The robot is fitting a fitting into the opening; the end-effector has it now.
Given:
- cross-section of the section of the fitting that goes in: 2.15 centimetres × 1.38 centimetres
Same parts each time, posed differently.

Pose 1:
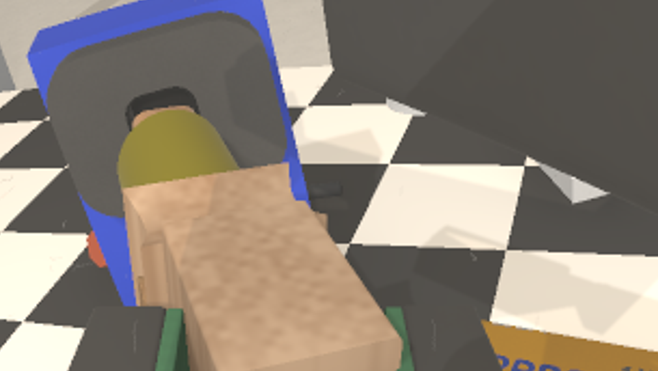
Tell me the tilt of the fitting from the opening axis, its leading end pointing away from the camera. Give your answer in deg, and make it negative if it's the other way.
-0.3
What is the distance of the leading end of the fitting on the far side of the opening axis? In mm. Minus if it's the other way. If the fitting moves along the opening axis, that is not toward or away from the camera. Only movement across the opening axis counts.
-2
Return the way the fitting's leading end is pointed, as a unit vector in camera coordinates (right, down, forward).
[-0.34, -0.54, 0.77]
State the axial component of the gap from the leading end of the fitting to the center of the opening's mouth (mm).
12 mm

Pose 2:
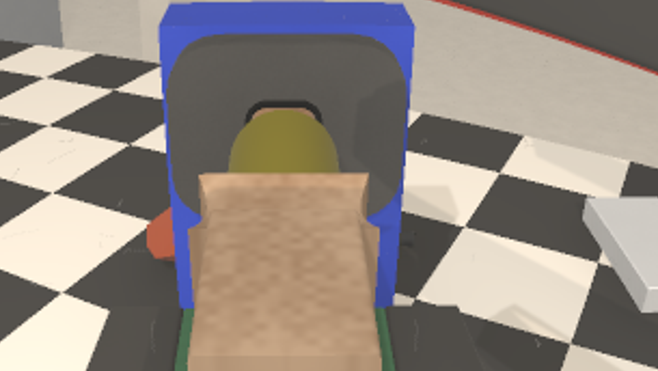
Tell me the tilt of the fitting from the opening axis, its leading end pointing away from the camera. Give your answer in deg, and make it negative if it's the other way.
0.0
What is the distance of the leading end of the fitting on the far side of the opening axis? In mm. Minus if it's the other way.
0
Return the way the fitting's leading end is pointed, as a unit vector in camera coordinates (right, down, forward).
[-0.03, -0.55, 0.83]
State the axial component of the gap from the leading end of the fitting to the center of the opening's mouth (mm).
0 mm

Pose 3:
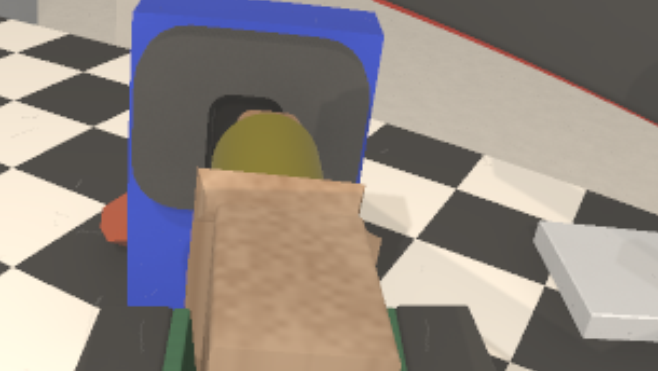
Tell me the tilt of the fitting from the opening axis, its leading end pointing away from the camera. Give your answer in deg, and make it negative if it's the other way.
0.8
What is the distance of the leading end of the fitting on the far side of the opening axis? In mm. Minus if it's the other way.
0
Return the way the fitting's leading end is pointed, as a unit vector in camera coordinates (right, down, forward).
[-0.08, -0.54, 0.84]
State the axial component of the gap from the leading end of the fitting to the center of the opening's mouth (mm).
3 mm

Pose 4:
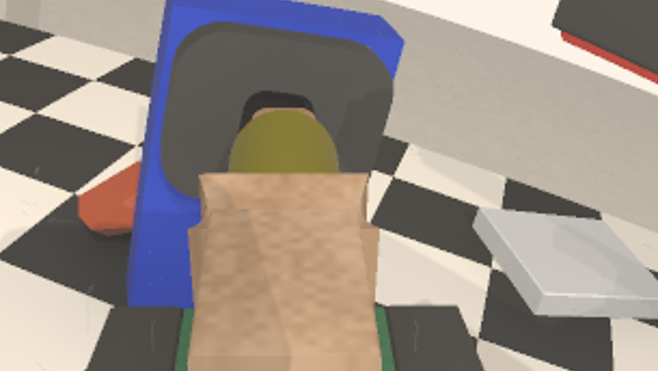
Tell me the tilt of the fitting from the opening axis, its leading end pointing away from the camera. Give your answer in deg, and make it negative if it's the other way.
5.1
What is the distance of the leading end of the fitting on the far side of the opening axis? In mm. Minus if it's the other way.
-2
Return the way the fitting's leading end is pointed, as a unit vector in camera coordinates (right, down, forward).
[-0.03, -0.55, 0.83]
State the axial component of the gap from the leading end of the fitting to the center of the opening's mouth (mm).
11 mm

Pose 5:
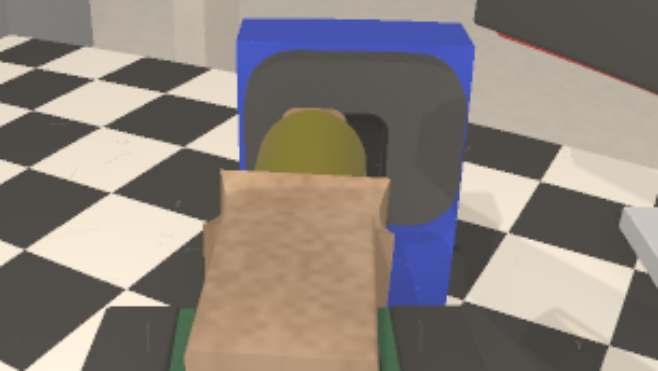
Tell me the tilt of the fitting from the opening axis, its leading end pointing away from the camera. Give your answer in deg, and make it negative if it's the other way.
0.2
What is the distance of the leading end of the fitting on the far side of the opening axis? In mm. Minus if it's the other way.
-8
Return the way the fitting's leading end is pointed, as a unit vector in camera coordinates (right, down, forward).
[0.05, -0.55, 0.83]
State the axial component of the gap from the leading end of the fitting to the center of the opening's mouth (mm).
11 mm

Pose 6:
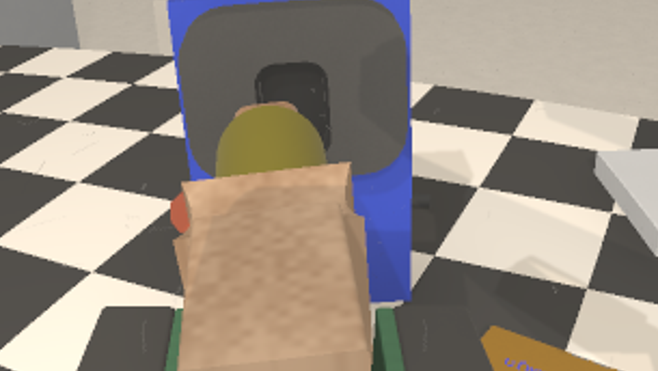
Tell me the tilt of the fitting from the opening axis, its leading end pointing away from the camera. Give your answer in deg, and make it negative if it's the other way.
-0.9
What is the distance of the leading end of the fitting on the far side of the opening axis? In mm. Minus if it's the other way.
3
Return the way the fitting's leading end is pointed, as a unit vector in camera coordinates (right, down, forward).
[-0.07, -0.56, 0.82]
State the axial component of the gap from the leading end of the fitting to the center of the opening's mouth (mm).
12 mm

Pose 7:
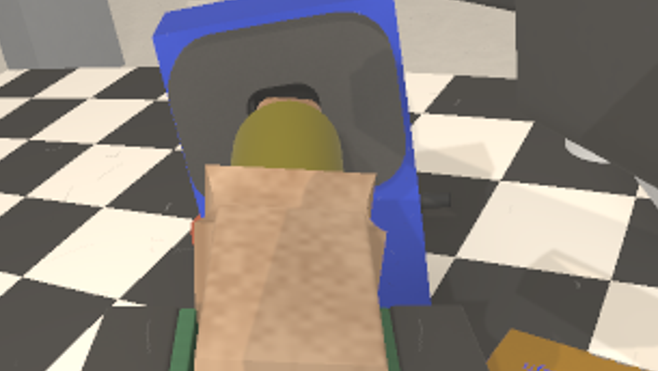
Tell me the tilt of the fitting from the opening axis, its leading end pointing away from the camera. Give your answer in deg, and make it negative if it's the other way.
-0.8
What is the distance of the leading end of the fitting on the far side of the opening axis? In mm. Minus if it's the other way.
-2
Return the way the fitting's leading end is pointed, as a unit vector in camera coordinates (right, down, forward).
[-0.02, -0.58, 0.82]
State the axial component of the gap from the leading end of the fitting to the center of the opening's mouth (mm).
9 mm

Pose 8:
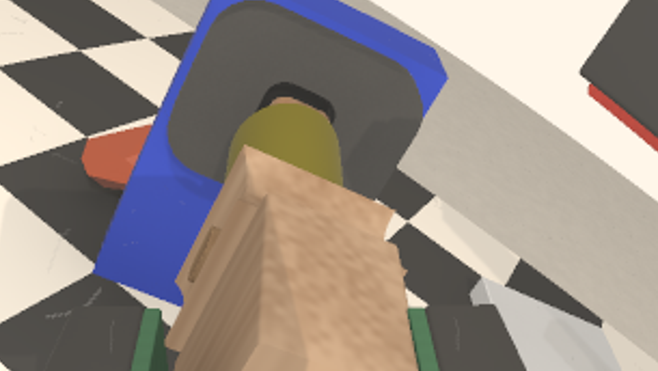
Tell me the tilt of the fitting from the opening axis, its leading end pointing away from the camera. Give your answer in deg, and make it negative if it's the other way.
0.0
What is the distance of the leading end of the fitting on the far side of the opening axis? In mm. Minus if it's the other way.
0
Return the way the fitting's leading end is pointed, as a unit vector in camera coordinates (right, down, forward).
[-0.02, -0.57, 0.82]
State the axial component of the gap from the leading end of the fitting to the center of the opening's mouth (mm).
4 mm
